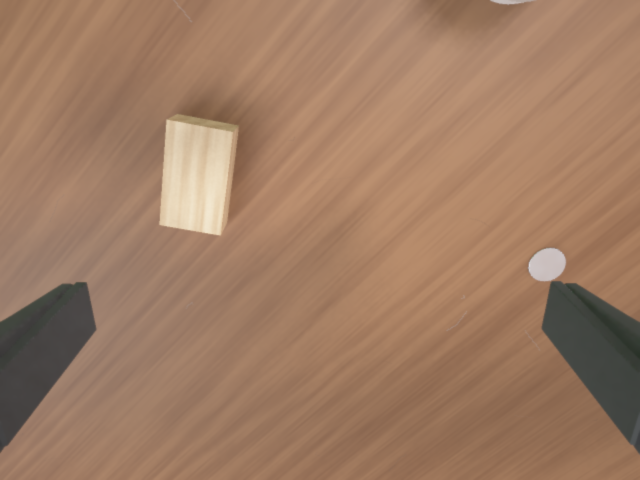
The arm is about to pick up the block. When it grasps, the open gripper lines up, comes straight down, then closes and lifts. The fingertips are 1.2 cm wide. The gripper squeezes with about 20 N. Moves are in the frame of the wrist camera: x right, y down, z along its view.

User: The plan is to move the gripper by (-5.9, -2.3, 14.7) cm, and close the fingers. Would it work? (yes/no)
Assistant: yes

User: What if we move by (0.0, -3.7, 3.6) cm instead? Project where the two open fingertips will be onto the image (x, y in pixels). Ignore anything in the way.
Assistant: (149, 164) and (489, 164)

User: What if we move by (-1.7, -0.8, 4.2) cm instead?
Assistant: (100, 260) and (425, 259)

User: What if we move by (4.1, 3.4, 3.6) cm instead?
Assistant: (288, 403) and (628, 402)

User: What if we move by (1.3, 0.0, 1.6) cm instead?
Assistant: (171, 297) and (564, 296)
